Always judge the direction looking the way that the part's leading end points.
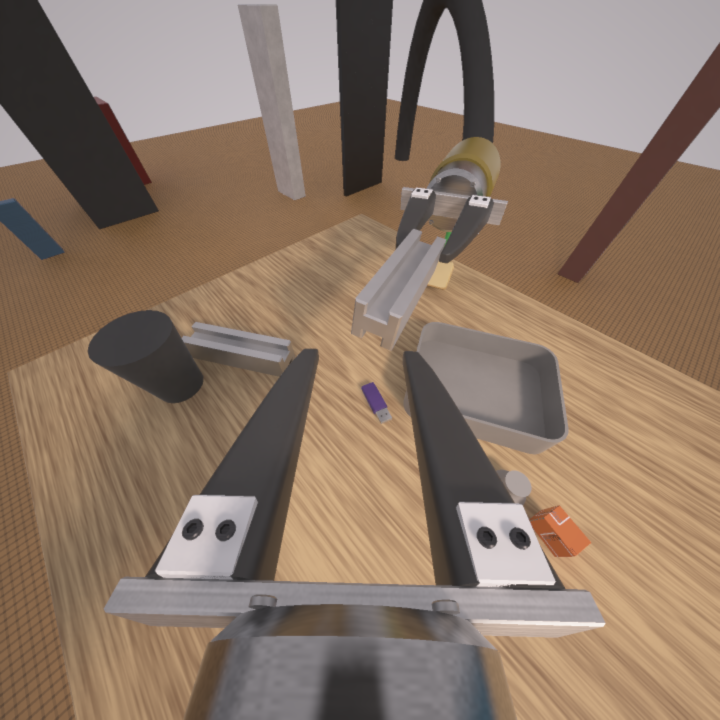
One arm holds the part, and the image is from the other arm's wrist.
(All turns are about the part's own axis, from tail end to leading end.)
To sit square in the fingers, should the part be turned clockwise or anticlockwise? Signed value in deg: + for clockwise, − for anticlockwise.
7
